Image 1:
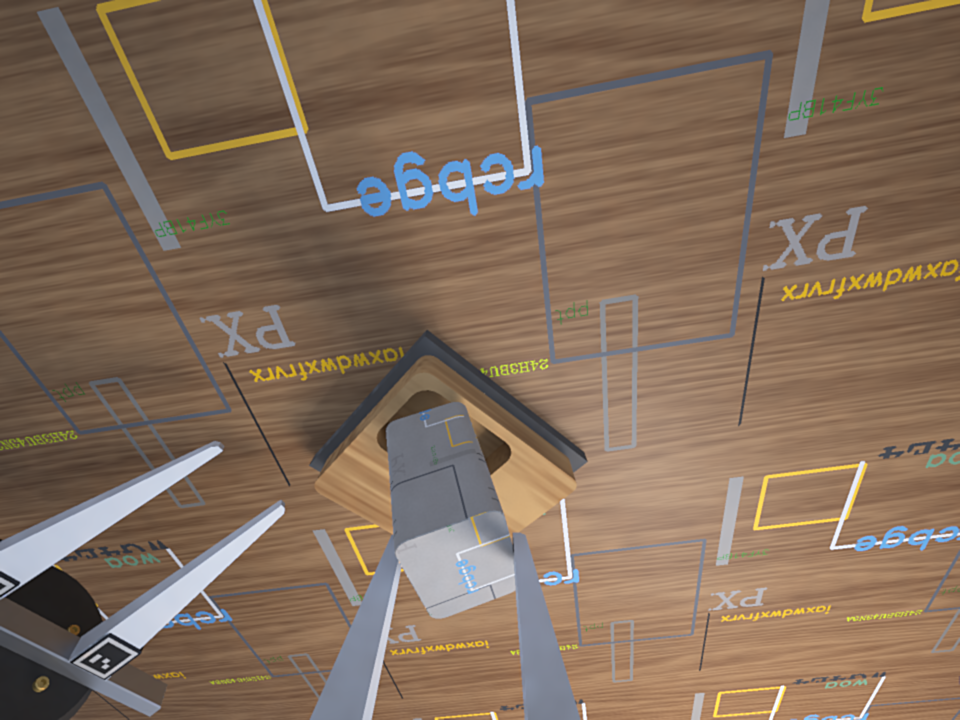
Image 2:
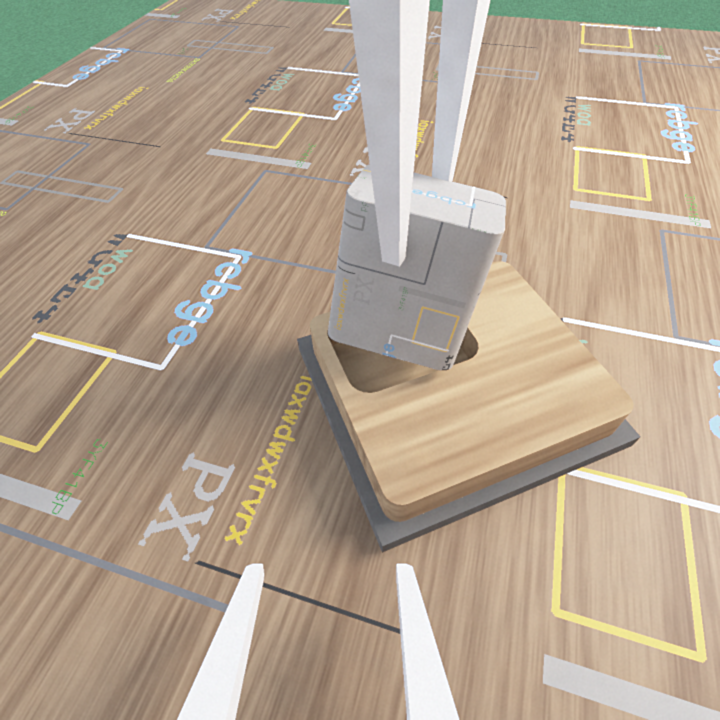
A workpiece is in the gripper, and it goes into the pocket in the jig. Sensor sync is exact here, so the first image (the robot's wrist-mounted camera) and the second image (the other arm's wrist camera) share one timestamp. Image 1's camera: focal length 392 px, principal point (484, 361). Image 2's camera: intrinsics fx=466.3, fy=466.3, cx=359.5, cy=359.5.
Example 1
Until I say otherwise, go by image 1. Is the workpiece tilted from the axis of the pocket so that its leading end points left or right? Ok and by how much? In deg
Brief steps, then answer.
Leading end at (438, 452)
50 mm back along its center line: (462, 560)
If it were straight, that would be at (423, 557)
The difference has a component of 39.8 px right
At about 3.15 px/mm, that's 39.8 / 3.15 = 12.6 mm
Its tail end leans asin(12.6 / 50) = 15° that way, so its leading end points left
Final answer: left, 15°

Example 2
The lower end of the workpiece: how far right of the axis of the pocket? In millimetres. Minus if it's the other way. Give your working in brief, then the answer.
Leading end at (438, 452), pocket at (444, 446)
Gap along the axis ≈ 6.1 mm
Pushed straight in, it lands at (439, 442)
Its miss has a component of 5.4 px left
Scale that way ≈ 2.27 px/mm
Offset = 5.4 / 2.27 = 2.4 mm
Final answer: -2.4

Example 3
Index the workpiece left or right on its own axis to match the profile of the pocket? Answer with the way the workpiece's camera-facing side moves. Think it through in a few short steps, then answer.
Across its leading end, its midline runs from (400, 464) to (475, 439)
Matched to the pocket, that would run from (414, 477) to (463, 425)
So it's rolled about 37° right
Final answer: left

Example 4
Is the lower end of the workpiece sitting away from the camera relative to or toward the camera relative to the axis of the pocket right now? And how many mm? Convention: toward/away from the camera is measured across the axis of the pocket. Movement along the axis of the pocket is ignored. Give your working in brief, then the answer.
Image 1: leading end at (438, 452), pocket at (444, 446)
Image 2: leading end at (395, 330), pocket at (401, 338)
Let g be the gap along the axis, d the offset away from image 1's camera, and s the offset to the right in image 1
s ≈ -2.4 mm
In image 1 it looks 2.7 mm out along the axis: 0.64 g + 0.77 d + 0.01 s = 2.7
In image 2 it looks 3.0 mm out along the axis: 0.65 g - 0.37 d + 0.67 s = 3.0
Solving: g = 6.2 mm, d = -1.6 mm
Final answer: toward, 1.6 mm

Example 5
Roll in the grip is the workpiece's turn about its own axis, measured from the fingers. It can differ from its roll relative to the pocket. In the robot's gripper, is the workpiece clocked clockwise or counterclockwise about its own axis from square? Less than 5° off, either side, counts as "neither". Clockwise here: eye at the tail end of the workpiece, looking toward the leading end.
counterclockwise

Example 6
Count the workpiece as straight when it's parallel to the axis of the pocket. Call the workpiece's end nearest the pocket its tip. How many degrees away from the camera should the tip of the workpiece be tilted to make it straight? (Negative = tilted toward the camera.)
2°

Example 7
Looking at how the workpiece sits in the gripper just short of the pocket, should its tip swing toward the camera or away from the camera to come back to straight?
Its tip should swing 2° away from the camera.
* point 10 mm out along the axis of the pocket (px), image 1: (442, 461)
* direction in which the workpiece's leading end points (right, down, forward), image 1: [-0.25, -0.50, 0.83]
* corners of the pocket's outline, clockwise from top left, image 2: (321, 323), (439, 287), (486, 353), (356, 398)
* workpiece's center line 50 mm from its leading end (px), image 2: (427, 205)
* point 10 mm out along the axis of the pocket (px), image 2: (402, 321)
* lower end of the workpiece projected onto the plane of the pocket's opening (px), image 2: (395, 340)
